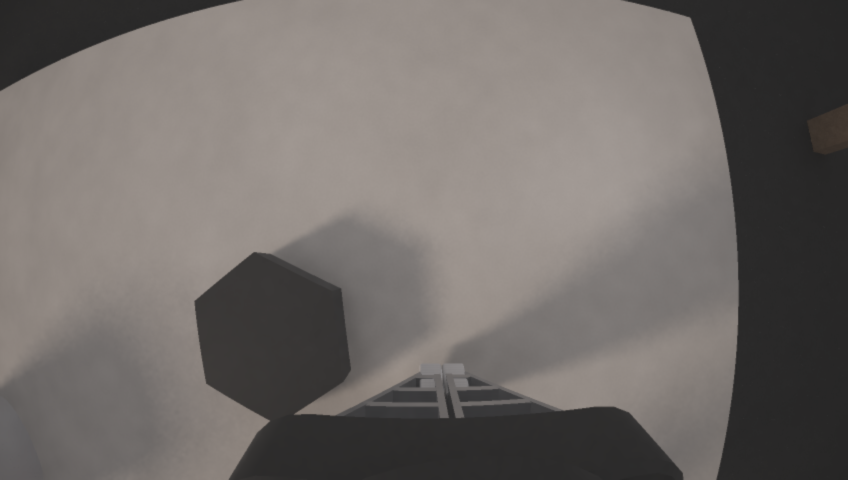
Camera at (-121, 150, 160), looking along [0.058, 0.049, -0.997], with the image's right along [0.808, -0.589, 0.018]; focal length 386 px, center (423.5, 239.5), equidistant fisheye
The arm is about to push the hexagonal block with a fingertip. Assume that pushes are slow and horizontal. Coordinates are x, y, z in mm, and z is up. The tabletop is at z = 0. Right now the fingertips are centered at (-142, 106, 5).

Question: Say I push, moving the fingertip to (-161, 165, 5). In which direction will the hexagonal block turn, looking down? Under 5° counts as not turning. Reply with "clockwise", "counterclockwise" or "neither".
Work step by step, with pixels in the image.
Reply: The push goes from (441, 384) to (317, 296).
In the image, it goes mostly left.
The center of mass is at (271, 337). Projected to the push's height, it's at (275, 335).
The push's line passes above the center of mass.
Pushing left, above the center of mass, turns it counterclockwise.
Answer: counterclockwise

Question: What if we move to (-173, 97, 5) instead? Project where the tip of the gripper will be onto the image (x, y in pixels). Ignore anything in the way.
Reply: (392, 438)
